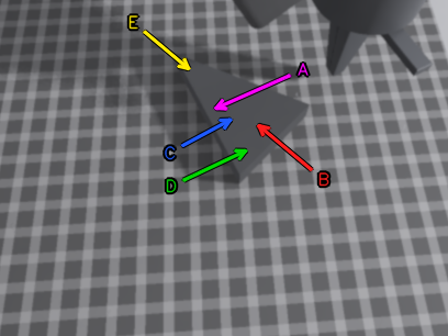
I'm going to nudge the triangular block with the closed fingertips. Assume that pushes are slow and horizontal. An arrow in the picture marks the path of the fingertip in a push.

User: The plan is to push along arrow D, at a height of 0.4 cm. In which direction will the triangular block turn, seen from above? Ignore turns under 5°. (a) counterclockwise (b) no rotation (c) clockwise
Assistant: a
